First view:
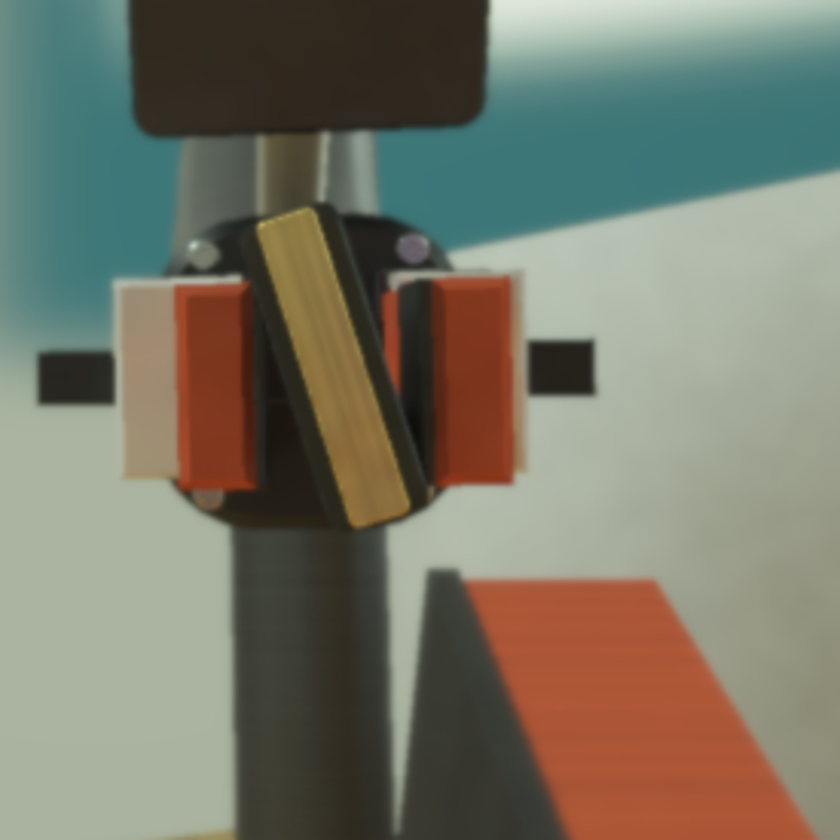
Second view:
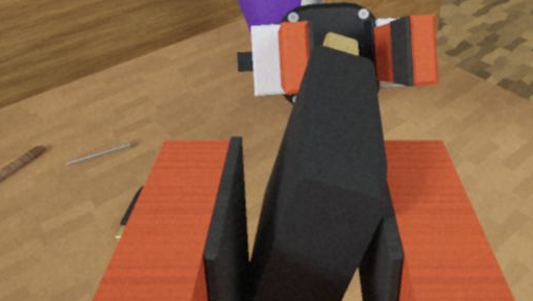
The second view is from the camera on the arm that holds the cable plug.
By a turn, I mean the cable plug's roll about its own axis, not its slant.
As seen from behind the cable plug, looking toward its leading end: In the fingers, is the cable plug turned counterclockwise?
no

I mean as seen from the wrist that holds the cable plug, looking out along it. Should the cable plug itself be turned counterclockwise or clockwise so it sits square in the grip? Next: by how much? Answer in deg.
16 degrees counterclockwise

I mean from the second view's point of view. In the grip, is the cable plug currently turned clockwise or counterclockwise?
clockwise
